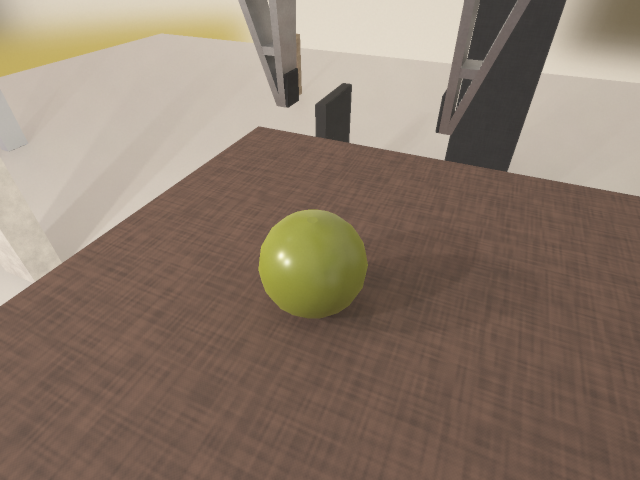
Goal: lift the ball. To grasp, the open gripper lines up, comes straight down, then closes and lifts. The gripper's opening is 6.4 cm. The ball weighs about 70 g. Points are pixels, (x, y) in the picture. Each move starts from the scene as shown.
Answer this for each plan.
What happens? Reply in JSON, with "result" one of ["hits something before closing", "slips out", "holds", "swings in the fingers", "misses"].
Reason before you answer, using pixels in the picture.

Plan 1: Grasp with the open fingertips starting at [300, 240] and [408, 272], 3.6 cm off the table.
Way in: a finger hits the ball at [294, 215].
Answer: {"result": "hits something before closing"}

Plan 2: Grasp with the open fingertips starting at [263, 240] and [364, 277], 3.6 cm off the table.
Way in: clear.
The fingers overlap it by 2.4 cm from their tips.
Width at the pads: 5.8 cm
Once gripped, the pads press on it about 10° from head-on.
Weight: about 70 g
Center of mass: [313, 263], 0.2 cm horizontally from the middle of where it's gripped
The pads can hold that.
Answer: {"result": "holds"}
